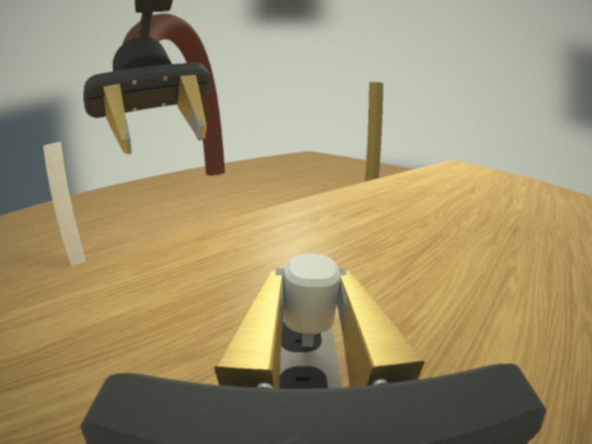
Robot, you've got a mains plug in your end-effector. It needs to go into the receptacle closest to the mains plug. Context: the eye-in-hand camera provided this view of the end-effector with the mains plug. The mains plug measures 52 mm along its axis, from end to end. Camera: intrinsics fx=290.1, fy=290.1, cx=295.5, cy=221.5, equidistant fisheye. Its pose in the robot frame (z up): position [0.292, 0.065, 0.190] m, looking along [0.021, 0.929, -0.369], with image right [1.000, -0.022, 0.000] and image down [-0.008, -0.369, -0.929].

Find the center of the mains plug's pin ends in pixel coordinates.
(306, 338)
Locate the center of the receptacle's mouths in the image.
(300, 334)
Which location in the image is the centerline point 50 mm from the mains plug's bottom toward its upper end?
(312, 269)
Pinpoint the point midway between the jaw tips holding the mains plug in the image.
(310, 281)
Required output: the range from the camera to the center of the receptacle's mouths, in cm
18.7 cm
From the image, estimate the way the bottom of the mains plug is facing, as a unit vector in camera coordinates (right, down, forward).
[-0.03, 0.93, 0.36]
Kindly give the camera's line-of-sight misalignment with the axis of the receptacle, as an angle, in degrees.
46°
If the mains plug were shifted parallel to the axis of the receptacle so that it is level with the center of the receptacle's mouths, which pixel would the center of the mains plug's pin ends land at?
(306, 340)
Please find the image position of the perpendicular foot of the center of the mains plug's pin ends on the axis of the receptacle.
(300, 332)
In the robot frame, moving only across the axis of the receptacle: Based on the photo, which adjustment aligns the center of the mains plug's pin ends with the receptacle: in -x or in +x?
-x
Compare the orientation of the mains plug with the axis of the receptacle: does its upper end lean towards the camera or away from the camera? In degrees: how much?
away, 1°
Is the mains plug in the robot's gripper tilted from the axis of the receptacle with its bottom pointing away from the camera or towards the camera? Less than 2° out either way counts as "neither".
neither
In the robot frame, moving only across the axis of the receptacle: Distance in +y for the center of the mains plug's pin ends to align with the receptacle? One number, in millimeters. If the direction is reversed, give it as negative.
6.2
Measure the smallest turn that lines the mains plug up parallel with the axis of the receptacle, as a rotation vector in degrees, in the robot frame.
[0, -2, 0]
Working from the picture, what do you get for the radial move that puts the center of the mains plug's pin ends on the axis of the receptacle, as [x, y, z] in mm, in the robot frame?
[-3.7, 6.2, 0.0]
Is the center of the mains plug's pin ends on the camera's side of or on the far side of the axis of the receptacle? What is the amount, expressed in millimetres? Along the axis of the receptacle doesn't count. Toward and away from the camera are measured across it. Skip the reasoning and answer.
camera's side, 6.0 mm
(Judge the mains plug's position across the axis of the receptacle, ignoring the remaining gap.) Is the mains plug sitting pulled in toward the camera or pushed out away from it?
Pulled in toward the camera, 6.0 mm.
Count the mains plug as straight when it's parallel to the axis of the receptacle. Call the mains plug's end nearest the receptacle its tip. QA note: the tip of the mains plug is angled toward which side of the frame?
Left
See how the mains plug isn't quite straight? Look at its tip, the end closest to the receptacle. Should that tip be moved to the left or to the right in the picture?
Right
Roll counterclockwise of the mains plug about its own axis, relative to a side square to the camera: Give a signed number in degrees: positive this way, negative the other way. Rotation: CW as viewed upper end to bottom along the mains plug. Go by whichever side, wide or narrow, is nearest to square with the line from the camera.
5
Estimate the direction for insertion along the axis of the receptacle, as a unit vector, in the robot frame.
[0.00, 0.00, -1.00]
